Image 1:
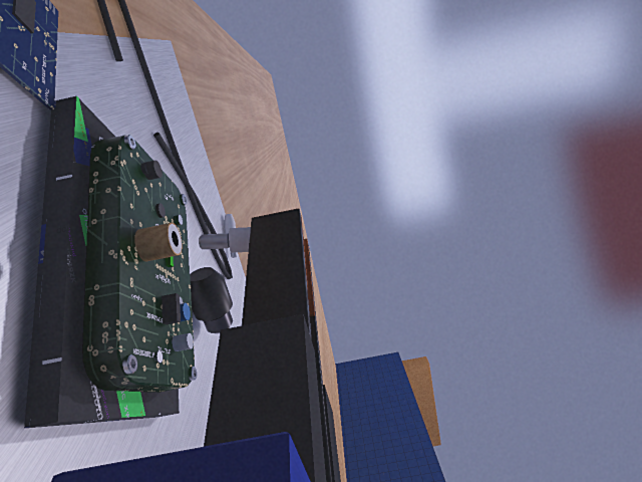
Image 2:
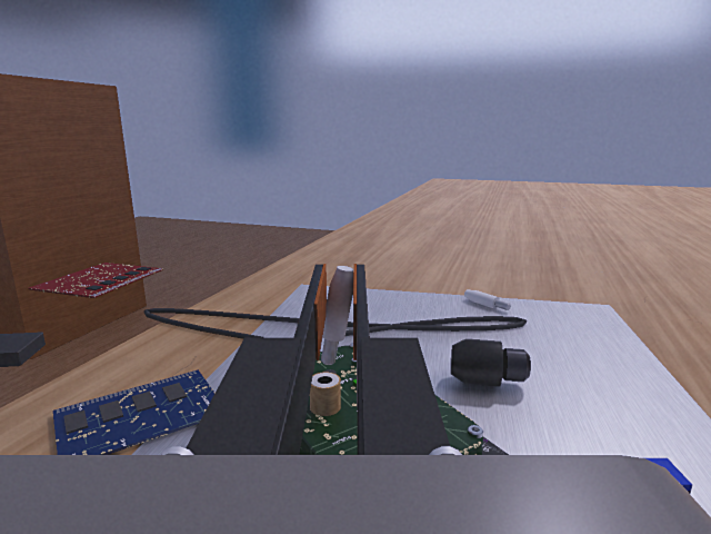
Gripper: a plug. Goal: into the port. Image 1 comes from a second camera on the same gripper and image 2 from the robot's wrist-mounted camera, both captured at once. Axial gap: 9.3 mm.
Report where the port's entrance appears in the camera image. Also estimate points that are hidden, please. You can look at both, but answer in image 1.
(175, 238)
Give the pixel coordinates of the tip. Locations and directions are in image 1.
(199, 242)
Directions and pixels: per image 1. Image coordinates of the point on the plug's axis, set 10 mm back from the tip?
(227, 240)
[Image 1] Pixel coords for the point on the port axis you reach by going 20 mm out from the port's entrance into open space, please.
(228, 228)
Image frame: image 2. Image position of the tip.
(327, 362)
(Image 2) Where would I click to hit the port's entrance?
(324, 380)
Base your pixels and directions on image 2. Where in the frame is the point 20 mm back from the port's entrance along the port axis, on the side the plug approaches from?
(323, 332)
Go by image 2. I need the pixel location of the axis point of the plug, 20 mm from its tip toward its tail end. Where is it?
(336, 313)
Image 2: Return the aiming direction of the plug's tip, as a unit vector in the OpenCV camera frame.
[-0.18, 0.95, 0.26]
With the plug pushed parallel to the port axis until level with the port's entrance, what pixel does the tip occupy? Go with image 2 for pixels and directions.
(328, 384)
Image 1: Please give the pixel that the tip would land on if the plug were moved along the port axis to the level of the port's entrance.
(174, 247)
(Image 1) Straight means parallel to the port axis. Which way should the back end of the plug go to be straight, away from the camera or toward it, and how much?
Toward the camera, 7 degrees.
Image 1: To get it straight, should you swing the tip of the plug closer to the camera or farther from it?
farther
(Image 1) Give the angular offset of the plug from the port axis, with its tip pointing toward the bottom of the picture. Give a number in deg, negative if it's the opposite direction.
-8
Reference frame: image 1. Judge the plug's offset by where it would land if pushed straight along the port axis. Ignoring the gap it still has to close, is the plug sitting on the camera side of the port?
Yes
